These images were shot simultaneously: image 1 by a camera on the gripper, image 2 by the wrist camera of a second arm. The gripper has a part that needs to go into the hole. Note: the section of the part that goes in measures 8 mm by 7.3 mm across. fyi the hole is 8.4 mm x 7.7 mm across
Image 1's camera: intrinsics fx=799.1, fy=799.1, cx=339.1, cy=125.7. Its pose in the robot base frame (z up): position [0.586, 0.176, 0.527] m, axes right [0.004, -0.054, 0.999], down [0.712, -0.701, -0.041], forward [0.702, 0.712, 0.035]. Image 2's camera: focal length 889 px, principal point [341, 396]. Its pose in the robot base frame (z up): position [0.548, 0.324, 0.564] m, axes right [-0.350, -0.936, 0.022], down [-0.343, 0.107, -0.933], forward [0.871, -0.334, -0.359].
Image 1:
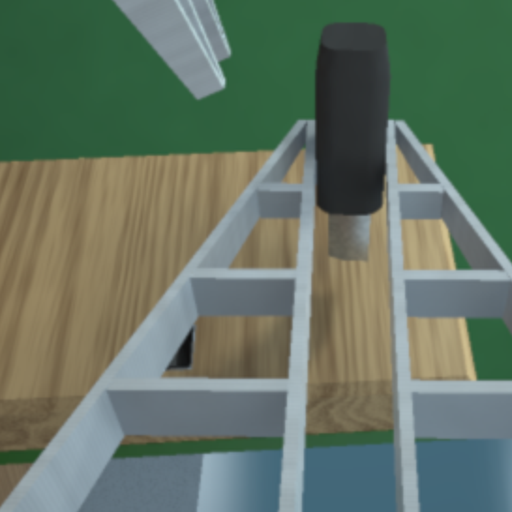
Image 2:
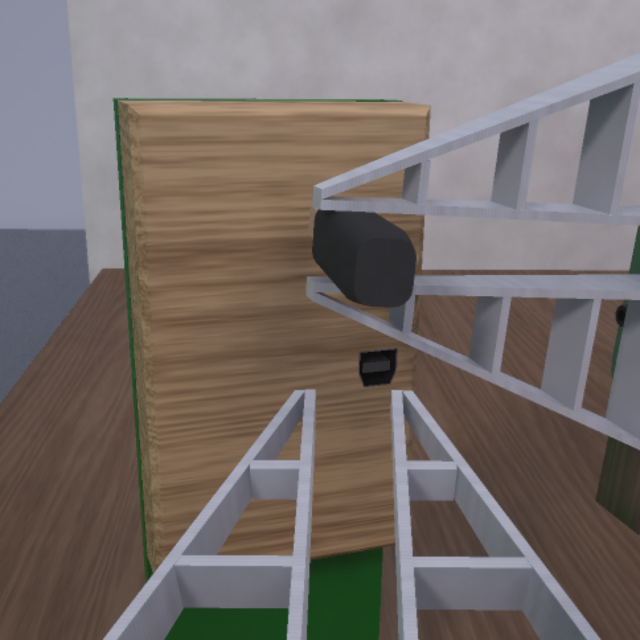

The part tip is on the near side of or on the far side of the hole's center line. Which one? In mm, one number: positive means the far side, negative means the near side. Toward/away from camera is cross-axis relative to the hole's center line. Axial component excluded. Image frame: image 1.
10.3

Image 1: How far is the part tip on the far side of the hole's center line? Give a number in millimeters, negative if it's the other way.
10.3

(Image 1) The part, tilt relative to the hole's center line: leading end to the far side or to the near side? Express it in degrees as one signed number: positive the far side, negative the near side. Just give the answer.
-9.2

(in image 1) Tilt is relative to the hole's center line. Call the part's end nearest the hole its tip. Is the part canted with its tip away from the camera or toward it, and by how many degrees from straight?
Tip toward the camera, 9.2°

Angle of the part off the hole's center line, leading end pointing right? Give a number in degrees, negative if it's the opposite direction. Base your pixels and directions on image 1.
-2.7

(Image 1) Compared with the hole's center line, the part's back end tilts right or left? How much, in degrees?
right, 2.7°
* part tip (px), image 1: [348, 246]
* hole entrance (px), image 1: [170, 347]
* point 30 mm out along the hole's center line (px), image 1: [140, 245]
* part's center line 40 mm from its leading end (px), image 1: [353, 60]
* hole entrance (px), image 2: [377, 367]
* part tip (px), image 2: [329, 225]
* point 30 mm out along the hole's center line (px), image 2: [439, 418]
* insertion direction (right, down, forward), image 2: [-0.35, -0.34, 0.87]
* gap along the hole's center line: 8.0 mm
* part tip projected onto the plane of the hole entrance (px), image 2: [315, 218]
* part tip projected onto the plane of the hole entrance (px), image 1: [348, 271]
